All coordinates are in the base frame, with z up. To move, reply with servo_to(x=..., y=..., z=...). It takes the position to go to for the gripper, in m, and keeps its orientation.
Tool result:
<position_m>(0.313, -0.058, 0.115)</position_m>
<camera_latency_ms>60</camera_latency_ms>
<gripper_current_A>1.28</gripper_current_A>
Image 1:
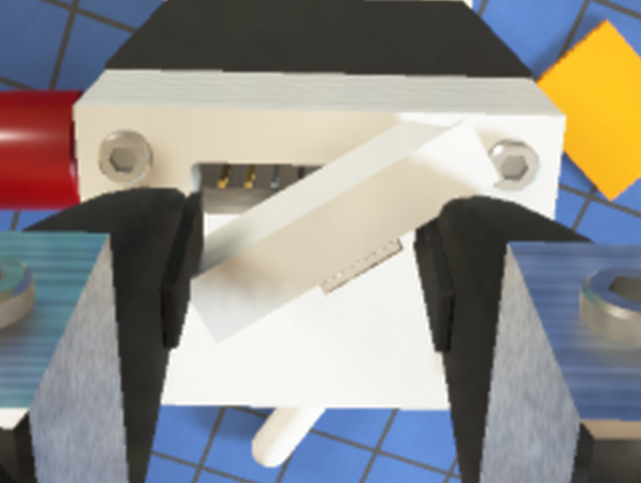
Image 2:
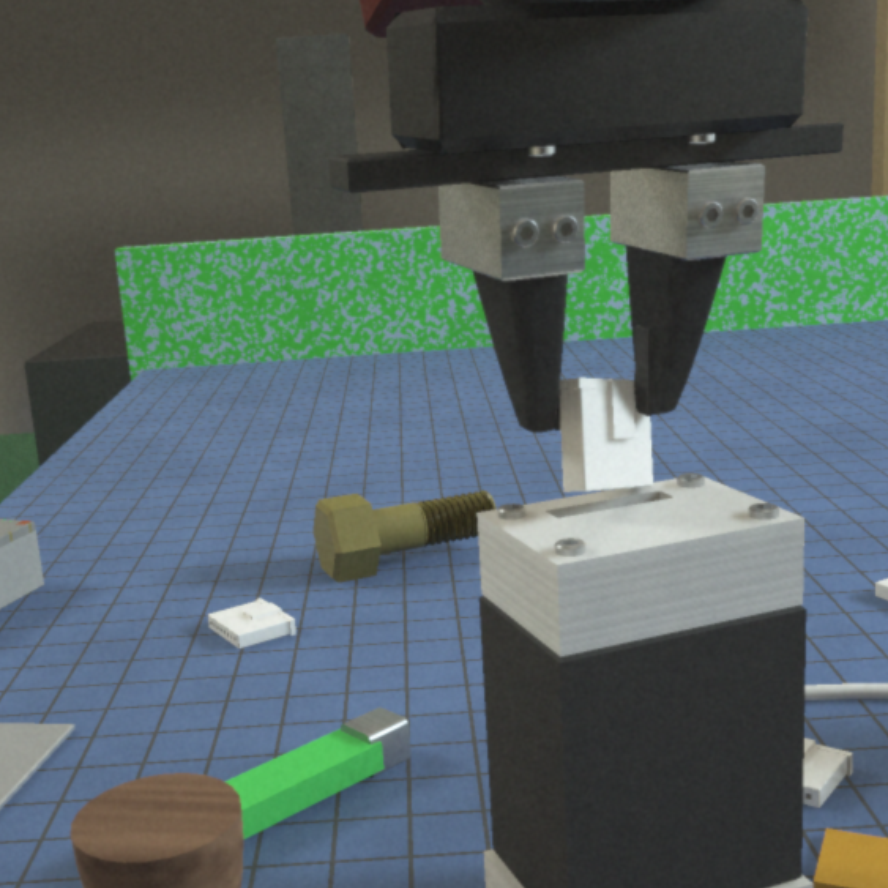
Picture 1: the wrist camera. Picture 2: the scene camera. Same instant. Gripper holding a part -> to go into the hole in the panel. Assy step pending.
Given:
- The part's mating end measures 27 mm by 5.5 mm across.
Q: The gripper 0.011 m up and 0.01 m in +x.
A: servo_to(x=0.323, y=-0.058, z=0.126)
